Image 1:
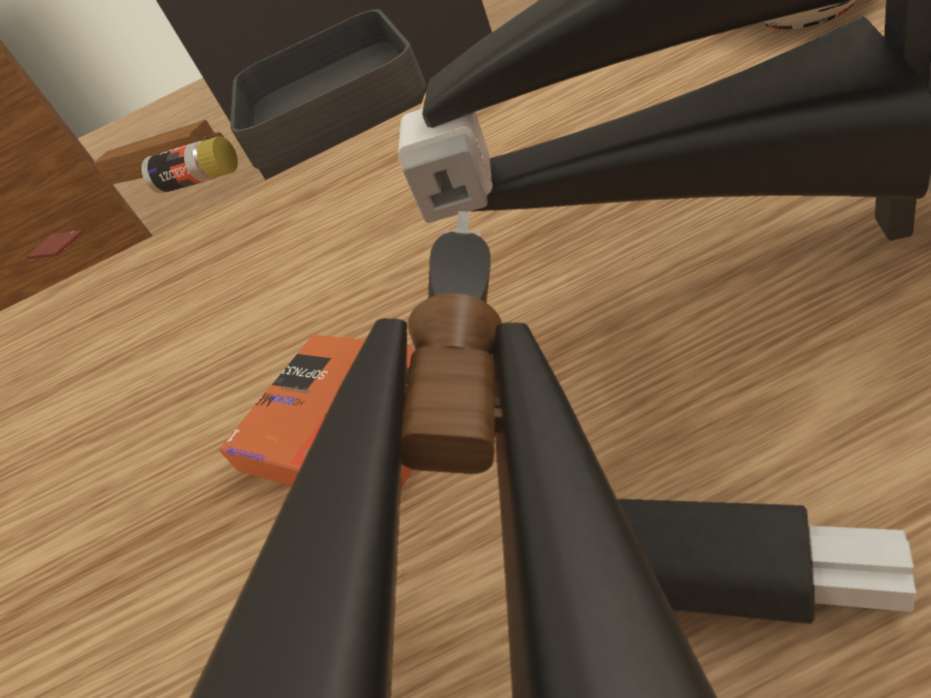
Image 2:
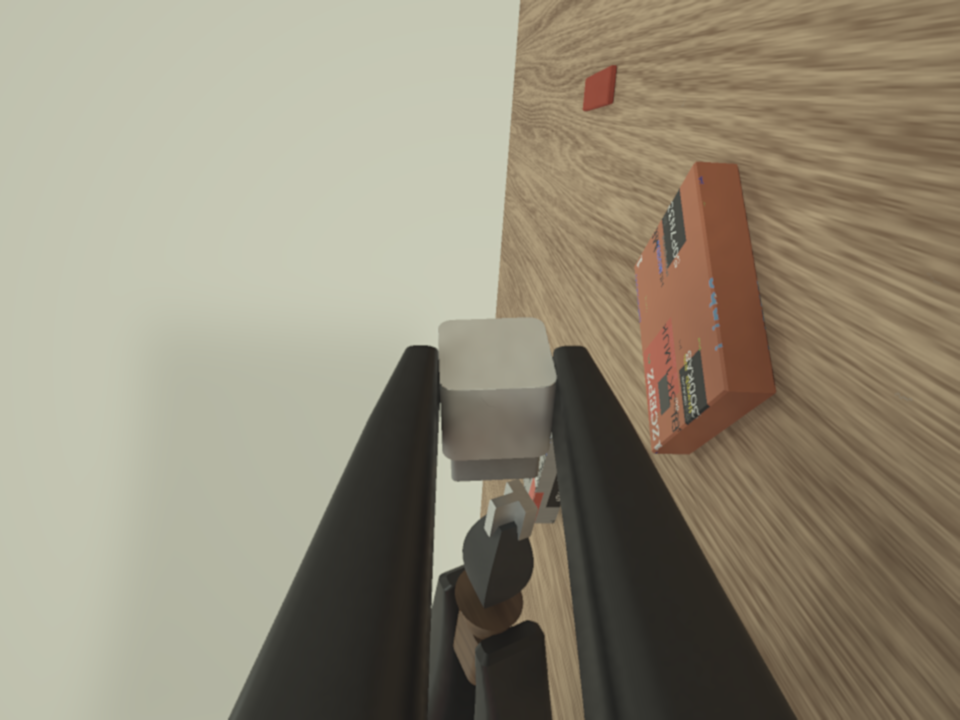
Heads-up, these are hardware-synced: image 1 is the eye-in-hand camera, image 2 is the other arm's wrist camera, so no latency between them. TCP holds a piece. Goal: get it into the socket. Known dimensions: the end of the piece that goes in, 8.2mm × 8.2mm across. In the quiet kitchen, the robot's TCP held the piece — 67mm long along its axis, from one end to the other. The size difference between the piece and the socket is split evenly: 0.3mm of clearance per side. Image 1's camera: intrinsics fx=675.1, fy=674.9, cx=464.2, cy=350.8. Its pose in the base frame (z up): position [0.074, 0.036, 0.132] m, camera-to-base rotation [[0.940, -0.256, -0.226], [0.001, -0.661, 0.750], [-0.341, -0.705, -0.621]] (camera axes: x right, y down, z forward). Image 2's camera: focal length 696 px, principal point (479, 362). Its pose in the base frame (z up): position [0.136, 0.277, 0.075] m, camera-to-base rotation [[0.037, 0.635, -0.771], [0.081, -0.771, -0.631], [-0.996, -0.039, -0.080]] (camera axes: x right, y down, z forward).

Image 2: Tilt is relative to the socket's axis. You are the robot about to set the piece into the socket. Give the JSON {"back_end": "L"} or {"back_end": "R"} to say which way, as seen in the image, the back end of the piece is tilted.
{"back_end": "L"}
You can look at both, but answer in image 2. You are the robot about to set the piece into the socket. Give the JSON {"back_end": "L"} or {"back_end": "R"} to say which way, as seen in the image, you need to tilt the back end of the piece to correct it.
{"back_end": "R"}
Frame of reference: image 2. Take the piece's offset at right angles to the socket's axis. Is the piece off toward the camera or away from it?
toward
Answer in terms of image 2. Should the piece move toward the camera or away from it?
away
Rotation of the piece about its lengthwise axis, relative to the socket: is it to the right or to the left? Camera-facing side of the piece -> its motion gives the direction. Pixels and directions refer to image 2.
right
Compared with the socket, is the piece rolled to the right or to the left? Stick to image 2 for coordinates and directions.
right
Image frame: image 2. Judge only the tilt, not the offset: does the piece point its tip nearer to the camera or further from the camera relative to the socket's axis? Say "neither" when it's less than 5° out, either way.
neither
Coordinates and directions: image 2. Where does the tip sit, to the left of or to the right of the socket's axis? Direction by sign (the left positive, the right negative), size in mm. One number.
-4
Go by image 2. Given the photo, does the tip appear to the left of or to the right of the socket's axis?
right
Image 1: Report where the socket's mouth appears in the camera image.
(446, 188)
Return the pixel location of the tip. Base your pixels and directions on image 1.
(462, 226)
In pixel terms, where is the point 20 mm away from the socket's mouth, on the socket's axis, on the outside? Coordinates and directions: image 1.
(446, 239)
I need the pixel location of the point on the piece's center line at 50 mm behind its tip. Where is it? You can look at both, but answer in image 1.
(451, 377)
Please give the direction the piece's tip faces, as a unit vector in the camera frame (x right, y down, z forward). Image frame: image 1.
[0.04, -0.65, 0.76]
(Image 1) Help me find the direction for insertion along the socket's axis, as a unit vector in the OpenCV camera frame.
[-0.02, -0.71, 0.70]
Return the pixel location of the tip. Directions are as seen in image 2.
(510, 498)
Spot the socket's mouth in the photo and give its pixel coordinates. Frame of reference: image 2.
(491, 449)
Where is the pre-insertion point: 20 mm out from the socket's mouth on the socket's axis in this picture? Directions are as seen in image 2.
(489, 515)
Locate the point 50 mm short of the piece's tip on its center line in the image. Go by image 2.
(482, 625)
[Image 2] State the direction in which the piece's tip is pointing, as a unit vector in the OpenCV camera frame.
[0.11, -0.75, -0.65]
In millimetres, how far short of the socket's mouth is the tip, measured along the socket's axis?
12 mm
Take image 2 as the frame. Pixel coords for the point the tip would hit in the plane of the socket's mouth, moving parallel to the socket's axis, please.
(513, 458)
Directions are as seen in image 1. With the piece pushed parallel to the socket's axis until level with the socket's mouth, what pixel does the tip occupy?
(461, 198)
